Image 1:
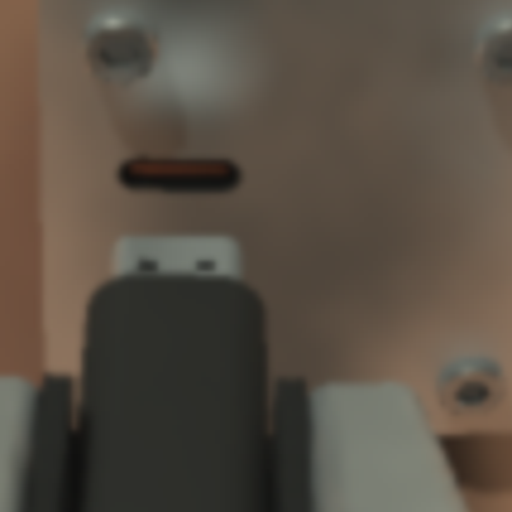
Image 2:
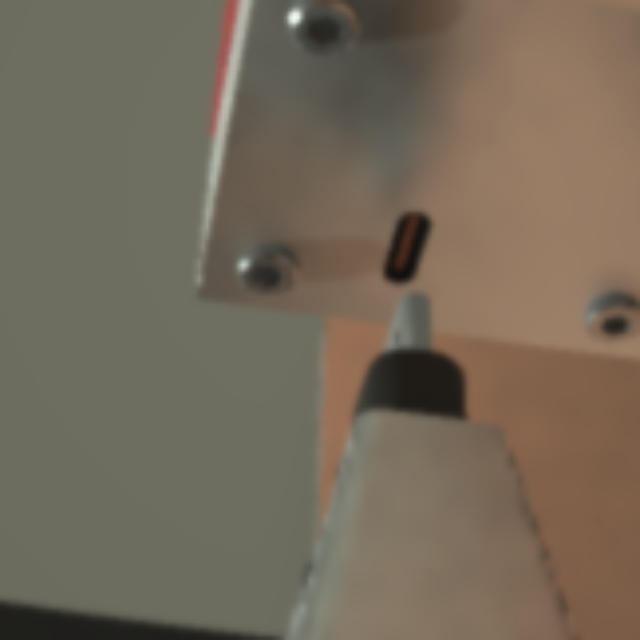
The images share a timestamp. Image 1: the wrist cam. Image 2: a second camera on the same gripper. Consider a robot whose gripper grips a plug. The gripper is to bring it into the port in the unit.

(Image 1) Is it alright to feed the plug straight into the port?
Yes. It's lined up and straight, so guide it straight in.

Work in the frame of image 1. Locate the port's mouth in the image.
[179, 175]

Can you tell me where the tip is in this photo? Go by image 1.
[177, 249]

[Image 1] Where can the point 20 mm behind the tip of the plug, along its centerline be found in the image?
[172, 458]

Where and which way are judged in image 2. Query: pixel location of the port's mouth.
[406, 248]

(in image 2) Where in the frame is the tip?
[407, 324]

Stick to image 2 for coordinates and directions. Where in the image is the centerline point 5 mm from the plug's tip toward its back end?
[407, 372]

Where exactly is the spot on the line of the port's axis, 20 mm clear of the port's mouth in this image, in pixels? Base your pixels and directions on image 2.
[409, 439]

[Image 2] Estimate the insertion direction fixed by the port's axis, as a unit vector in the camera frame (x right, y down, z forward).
[0.00, -0.68, 0.73]

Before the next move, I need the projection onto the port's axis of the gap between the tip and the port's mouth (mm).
8.5 mm

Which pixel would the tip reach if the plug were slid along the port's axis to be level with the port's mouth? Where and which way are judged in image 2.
[406, 249]

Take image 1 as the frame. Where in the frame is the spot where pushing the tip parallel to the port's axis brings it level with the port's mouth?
[178, 175]
